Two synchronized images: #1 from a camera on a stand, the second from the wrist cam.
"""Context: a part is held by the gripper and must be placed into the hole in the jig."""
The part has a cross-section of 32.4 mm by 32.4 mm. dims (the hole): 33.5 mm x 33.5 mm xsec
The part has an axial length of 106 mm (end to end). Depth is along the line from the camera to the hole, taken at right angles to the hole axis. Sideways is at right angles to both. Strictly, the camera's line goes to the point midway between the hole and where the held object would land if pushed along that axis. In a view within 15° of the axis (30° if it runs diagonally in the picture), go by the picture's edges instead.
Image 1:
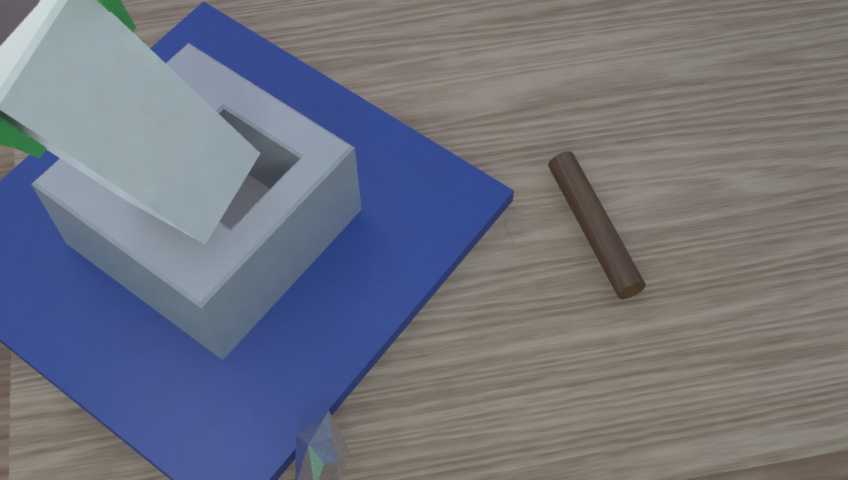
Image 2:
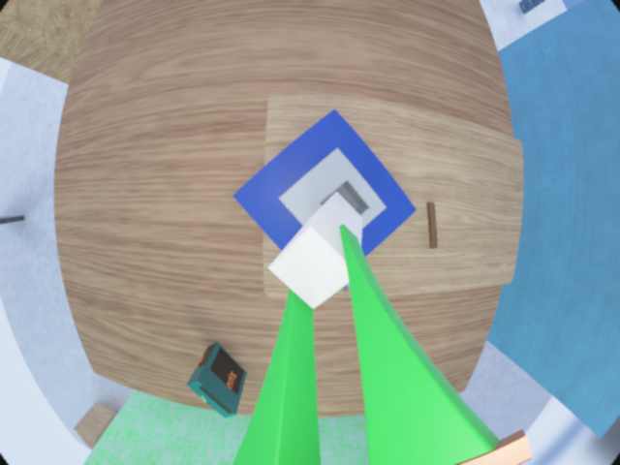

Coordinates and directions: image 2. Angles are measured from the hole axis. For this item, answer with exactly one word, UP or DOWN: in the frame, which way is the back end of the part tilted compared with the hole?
DOWN
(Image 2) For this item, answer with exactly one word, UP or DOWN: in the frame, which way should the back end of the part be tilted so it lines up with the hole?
UP
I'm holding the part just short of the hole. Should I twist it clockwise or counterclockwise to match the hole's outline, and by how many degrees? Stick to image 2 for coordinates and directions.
Clockwise, 5 degrees.
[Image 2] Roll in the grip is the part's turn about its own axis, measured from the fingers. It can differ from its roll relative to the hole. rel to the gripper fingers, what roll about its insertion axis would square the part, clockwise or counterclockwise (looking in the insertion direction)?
clockwise
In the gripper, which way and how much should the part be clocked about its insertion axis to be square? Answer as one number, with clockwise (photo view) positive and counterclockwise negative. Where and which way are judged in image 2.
5°
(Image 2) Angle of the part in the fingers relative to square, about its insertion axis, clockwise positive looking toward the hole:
-5°
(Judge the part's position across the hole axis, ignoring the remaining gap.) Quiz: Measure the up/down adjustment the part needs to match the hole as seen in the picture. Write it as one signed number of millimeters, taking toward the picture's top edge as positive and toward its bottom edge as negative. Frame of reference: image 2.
+9.9 mm
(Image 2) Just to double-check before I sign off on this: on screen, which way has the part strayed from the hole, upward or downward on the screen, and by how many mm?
Downward, 9.9 mm
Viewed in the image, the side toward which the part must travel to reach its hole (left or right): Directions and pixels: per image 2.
Right
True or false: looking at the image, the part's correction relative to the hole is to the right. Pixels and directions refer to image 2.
True
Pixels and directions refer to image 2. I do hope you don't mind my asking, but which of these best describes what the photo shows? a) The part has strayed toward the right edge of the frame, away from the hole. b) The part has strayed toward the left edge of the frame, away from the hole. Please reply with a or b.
b
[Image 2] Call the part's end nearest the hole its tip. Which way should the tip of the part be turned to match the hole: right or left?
Left
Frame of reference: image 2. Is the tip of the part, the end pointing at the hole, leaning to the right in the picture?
Yes
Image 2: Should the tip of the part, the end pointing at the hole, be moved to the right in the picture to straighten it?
No
